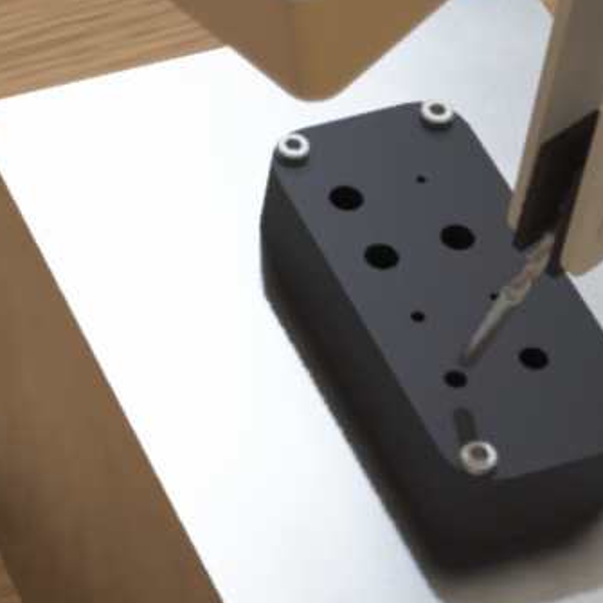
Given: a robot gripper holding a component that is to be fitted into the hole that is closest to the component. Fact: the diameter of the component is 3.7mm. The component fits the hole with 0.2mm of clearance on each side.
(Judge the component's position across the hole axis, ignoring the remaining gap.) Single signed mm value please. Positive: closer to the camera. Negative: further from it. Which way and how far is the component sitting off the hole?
1.5

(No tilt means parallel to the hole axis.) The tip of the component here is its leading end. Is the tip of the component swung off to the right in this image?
No.

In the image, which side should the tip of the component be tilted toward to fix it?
Right

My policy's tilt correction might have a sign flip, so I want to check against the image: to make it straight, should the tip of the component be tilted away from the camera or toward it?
The tip should be tilted toward the camera.

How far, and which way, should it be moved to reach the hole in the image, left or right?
0.9 mm left

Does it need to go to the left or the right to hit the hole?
left
